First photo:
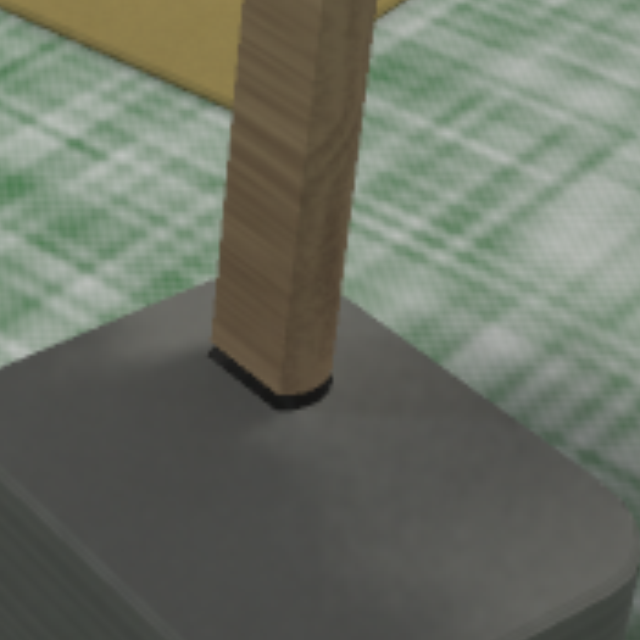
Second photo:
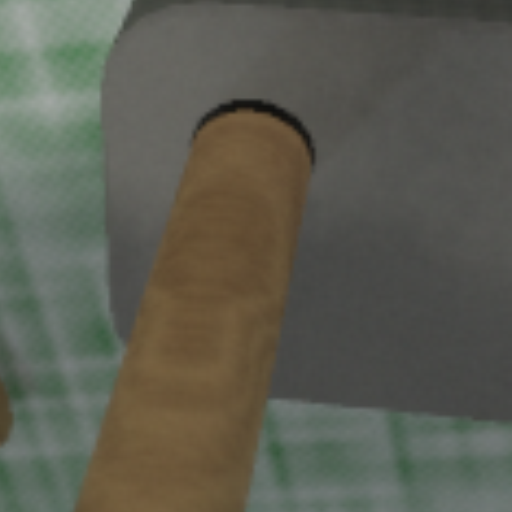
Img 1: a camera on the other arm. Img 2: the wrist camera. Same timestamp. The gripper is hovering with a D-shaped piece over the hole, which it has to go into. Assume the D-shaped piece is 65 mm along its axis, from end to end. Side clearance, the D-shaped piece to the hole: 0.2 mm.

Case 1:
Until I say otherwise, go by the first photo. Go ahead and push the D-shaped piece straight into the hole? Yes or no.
Yes. It's lined up and straight, so guide it straight in.
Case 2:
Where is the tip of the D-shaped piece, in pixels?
[270, 356]
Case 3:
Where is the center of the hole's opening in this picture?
[268, 370]
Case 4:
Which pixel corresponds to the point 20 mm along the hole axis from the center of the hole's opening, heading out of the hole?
[292, 152]
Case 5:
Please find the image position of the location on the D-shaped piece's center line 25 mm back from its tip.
[300, 77]
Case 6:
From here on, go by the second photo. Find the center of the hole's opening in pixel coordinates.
[252, 153]
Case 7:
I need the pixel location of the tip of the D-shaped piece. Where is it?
[250, 163]
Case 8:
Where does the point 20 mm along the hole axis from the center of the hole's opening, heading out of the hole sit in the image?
[211, 314]
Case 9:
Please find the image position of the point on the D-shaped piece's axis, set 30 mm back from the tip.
[180, 433]
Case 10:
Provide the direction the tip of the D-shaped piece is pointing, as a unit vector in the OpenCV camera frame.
[0.16, -0.51, 0.84]
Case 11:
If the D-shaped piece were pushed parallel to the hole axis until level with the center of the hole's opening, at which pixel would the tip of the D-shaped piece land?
[252, 153]
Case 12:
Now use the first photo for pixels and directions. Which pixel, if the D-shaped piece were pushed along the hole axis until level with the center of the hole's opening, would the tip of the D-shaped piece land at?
[268, 371]
